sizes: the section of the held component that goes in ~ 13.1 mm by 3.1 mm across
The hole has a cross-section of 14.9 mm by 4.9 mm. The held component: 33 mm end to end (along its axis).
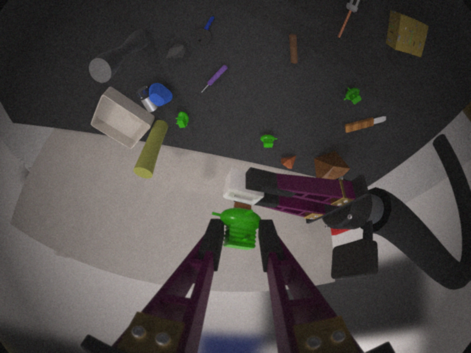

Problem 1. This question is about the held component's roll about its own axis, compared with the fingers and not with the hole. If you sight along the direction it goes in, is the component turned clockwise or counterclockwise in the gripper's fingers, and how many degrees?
Clockwise, 21.0 degrees

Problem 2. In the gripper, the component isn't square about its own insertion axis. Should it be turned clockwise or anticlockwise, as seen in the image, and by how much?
anticlockwise, 21.0°
